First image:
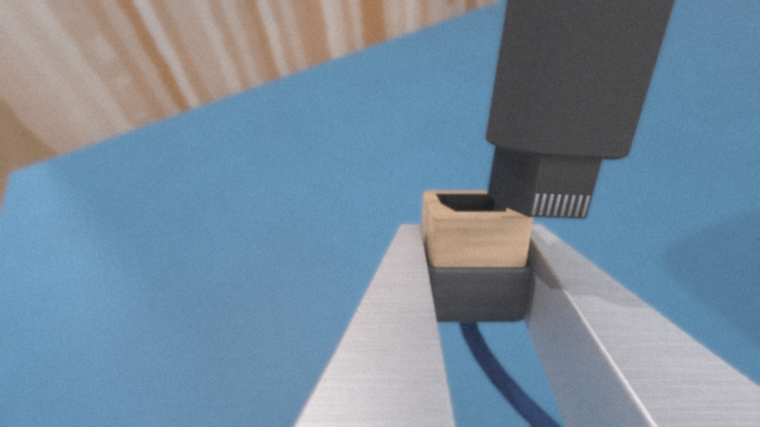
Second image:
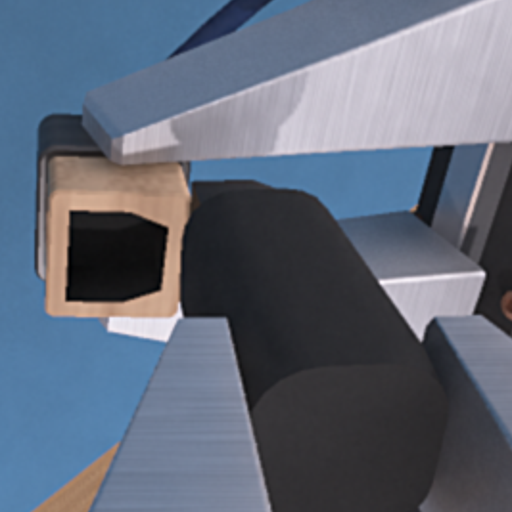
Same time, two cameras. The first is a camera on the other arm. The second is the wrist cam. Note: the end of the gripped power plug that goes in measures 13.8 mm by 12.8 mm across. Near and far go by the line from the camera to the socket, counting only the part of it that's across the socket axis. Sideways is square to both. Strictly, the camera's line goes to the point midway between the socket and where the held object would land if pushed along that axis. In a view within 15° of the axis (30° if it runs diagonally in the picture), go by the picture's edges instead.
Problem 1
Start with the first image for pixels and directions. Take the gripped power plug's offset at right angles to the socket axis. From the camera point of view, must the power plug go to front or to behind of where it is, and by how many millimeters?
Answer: To behind, 11.5 mm
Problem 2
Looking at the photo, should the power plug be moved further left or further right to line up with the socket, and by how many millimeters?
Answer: Further left, 12.1 mm
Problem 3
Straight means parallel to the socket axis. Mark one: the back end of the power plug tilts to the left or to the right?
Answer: right
